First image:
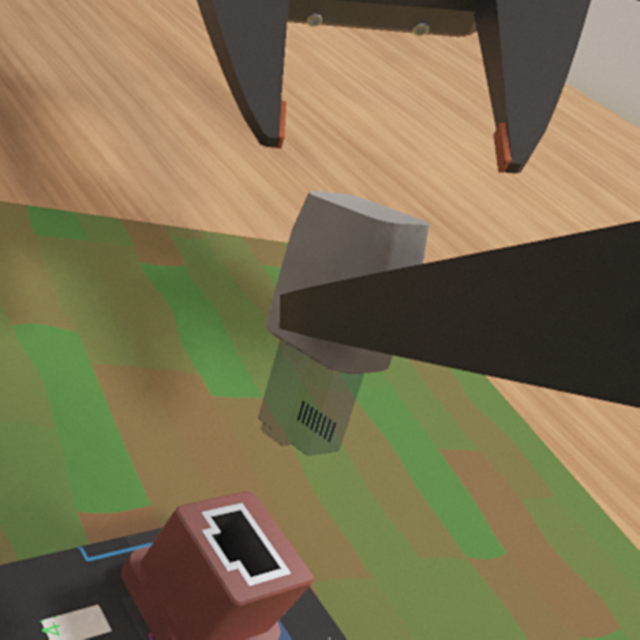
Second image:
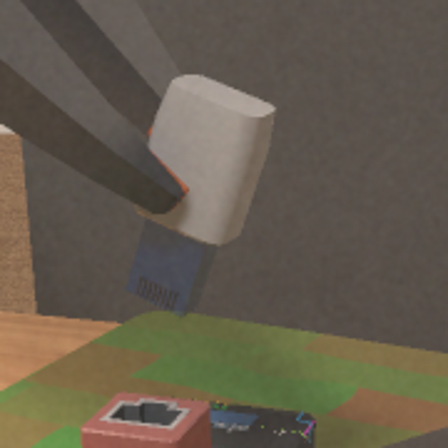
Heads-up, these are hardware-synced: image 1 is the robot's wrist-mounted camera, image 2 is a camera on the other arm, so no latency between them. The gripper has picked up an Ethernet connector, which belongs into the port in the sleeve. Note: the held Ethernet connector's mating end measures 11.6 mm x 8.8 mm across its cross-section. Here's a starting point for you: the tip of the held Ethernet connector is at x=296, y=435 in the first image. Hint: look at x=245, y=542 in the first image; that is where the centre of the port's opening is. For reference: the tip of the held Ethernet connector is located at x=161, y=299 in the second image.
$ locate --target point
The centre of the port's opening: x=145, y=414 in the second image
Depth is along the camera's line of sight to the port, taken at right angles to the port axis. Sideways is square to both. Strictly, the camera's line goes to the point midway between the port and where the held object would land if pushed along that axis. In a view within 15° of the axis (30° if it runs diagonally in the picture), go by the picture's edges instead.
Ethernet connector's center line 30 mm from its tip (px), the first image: x=352, y=254
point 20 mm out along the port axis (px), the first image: x=304, y=466
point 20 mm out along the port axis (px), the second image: x=140, y=312
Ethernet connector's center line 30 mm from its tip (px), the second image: x=210, y=137
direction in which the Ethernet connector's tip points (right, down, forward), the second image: [-0.23, 0.78, 0.58]
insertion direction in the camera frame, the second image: [0.07, 0.88, 0.48]
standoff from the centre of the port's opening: 2.3 cm
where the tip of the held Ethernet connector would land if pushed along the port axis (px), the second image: x=166, y=417
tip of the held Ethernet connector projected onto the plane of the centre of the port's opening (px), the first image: x=232, y=522

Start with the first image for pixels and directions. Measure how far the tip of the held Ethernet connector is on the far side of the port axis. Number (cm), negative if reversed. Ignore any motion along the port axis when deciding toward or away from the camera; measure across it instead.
0.2

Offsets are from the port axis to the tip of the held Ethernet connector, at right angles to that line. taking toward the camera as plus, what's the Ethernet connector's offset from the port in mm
-2 mm

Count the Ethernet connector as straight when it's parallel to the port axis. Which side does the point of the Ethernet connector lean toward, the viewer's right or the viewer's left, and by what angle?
The viewer's right, 17.2°

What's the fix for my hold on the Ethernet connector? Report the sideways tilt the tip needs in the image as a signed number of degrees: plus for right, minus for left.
-17.2°

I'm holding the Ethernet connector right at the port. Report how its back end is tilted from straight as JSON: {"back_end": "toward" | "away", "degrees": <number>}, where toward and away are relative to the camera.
{"back_end": "away", "degrees": 8.7}

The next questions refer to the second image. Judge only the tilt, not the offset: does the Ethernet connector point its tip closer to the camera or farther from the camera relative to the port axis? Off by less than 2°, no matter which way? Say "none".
farther

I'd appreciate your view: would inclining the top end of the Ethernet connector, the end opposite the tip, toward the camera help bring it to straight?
No
